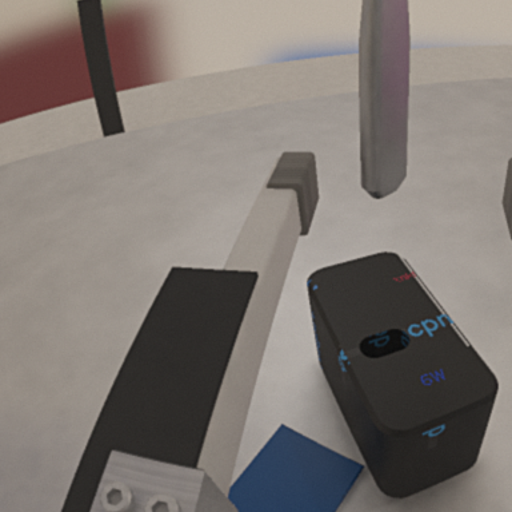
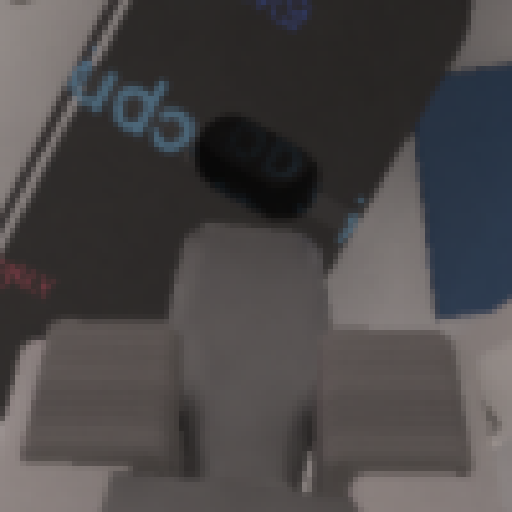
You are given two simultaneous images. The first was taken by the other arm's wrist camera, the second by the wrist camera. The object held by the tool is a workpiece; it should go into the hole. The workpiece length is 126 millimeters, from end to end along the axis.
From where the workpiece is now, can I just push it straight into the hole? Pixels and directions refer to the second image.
No. Roll the workpiece 23° clockwise, as seen from its tail end. Then guide it straight in.

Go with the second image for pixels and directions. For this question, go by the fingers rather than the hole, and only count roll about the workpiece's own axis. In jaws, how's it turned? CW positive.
+5°

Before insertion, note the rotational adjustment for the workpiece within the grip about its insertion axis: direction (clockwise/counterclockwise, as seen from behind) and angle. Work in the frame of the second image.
Counterclockwise, 5°

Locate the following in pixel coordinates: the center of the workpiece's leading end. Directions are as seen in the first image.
(384, 191)

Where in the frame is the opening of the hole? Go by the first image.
(384, 343)

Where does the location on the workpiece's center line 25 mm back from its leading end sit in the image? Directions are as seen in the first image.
(384, 111)

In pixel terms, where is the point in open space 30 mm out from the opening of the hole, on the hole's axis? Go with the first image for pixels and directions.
(384, 283)

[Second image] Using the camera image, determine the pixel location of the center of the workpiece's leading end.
(252, 253)

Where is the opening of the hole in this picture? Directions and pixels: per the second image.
(256, 168)

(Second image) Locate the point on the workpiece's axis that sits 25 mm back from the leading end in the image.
(251, 300)

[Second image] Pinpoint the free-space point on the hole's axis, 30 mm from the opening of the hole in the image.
(256, 201)

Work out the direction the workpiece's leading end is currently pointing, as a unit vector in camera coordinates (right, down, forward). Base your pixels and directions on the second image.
[0.01, -0.38, 0.93]

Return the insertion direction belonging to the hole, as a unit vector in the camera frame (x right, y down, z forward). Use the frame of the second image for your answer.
[0.01, -0.38, 0.93]

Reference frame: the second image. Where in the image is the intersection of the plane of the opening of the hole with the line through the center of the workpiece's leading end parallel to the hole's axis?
(254, 169)

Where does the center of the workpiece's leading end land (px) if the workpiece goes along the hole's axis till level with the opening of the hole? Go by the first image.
(385, 342)
